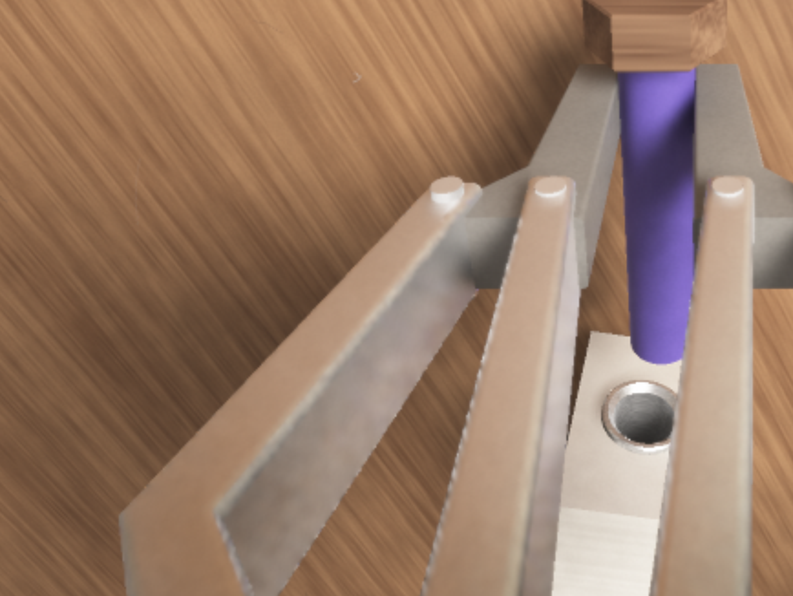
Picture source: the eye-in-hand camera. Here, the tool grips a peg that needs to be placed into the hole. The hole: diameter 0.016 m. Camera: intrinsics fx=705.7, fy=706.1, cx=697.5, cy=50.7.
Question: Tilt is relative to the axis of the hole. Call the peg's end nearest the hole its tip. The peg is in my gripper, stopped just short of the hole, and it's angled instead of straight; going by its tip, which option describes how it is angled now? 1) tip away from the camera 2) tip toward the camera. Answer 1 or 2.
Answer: 1
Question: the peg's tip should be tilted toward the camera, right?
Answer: yes
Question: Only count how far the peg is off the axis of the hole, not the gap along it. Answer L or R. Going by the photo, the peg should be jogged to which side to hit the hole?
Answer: L
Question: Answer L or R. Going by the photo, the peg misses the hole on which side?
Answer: R
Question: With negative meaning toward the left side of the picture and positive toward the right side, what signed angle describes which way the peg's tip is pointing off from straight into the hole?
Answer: +9°
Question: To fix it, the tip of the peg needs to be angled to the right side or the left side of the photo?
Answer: It needs to be angled to the left side.
